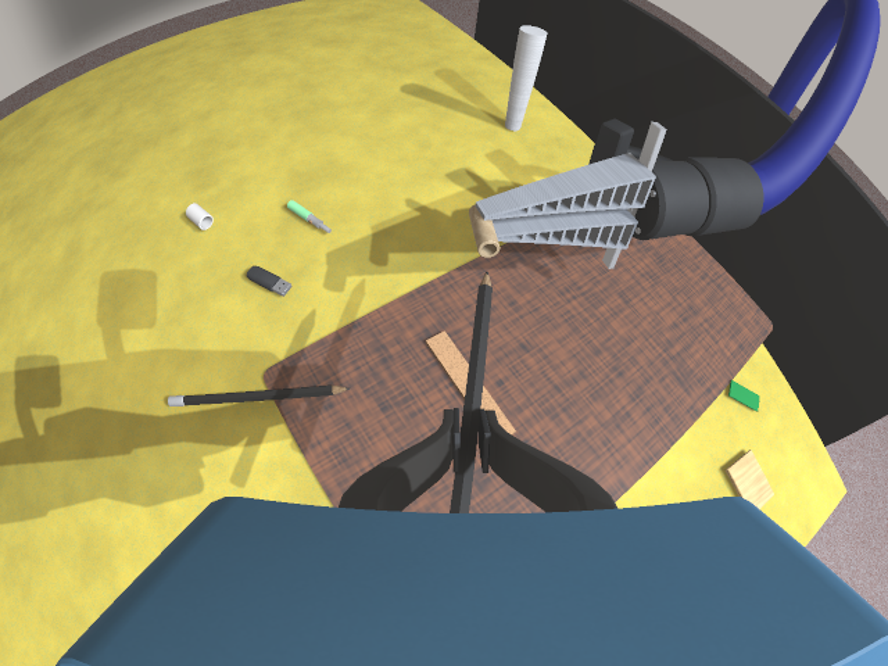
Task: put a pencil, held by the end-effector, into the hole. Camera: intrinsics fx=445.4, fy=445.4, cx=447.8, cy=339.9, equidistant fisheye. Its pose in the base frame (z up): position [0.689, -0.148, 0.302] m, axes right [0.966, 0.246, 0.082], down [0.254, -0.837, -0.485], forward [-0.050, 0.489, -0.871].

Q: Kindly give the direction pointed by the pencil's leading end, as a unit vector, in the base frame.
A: [-0.11, 0.99, -0.12]
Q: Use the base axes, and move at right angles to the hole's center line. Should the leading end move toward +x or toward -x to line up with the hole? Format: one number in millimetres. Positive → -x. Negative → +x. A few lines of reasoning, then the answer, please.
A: Move to the right ≈ 4.0 mm, along [0.88, 0.37, 0.31]
Move away from the viewer ≈ 6.7 mm, along [0.34, -0.02, -0.94]
x: 4.0 × 0.88 + 6.7 × 0.34 = 5.8 mm
Final answer: -5.8
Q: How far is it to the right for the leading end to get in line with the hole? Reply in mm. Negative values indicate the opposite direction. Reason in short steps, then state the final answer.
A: Leading end at (487, 271), hole at (489, 249)
Gap along the axis ≈ 23.1 mm
Pushed straight in, it lands at (480, 243)
Its miss has a component of 7.1 px to the left
Scale that way ≈ 1.75 px/mm
Offset = 7.1 / 1.75 = 4.1 mm
Final answer: 4.1
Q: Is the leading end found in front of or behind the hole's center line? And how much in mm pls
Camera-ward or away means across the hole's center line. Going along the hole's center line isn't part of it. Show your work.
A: Leading end at (487, 271), hole at (489, 249)
Gap along the axis ≈ 23.1 mm
Pushed straight in, it lands at (480, 243)
Its miss has a component of 8.6 px toward the viewer
Scale that way ≈ 1.29 px/mm
Offset = 8.6 / 1.29 = 6.7 mm
Final answer: in front, 6.7 mm
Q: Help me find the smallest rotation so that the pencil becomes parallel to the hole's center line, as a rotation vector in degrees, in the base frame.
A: [-2, 1, 14]
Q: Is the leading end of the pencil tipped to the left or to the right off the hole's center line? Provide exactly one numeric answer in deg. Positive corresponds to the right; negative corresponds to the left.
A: 14
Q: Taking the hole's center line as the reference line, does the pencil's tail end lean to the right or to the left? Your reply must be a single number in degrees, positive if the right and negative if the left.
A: -14
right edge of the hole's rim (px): (496, 247)
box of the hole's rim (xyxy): [481, 243, 496, 255]
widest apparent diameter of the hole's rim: 16 px
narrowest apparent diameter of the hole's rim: 11 px
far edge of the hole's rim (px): (490, 255)
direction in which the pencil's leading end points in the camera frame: [0.13, -0.80, 0.59]
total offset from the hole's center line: 7.8 mm
